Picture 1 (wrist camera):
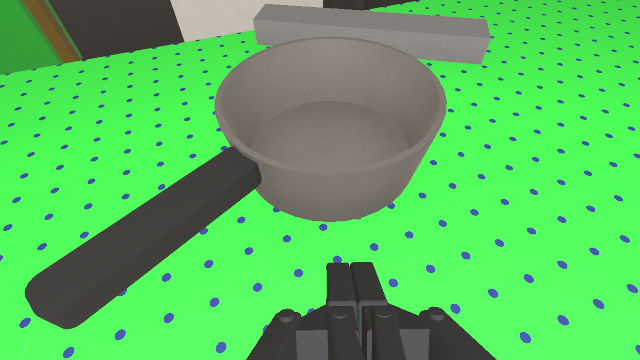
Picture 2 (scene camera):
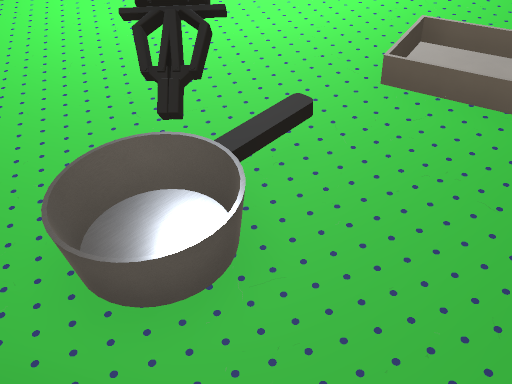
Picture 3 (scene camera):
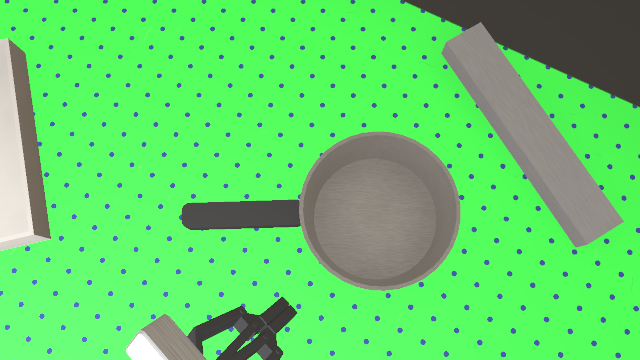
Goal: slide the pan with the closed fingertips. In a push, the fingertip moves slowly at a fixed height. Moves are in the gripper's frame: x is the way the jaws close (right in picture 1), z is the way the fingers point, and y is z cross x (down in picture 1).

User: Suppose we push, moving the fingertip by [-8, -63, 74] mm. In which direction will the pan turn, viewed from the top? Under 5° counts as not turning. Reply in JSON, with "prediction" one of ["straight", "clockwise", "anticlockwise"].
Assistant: {"prediction": "straight"}
